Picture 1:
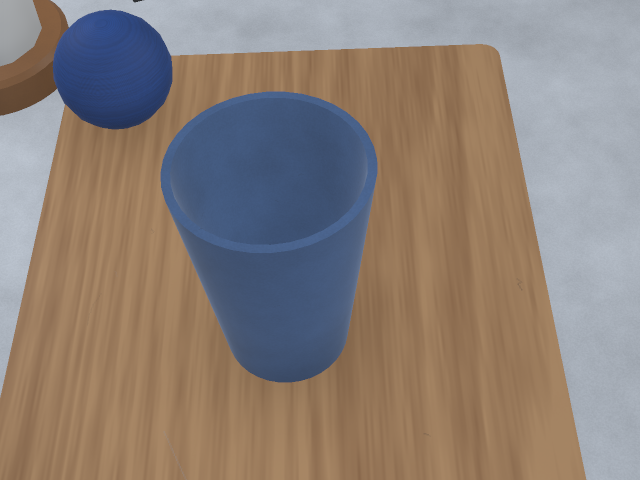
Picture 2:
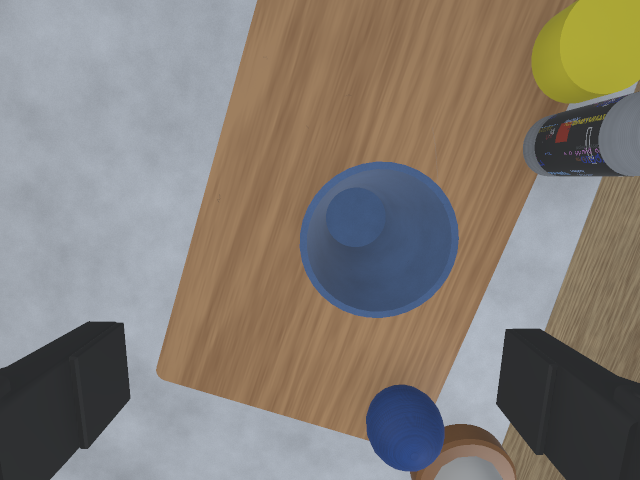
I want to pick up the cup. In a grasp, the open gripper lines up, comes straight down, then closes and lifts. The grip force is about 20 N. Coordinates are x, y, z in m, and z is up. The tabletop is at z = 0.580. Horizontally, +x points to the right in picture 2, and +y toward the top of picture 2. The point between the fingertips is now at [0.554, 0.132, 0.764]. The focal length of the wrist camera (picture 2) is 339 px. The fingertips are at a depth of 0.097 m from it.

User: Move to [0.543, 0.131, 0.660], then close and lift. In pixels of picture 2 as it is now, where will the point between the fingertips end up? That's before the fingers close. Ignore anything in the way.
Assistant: [296, 270]

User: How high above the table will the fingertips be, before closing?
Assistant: 0.080 m

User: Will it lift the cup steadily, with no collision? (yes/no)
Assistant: no
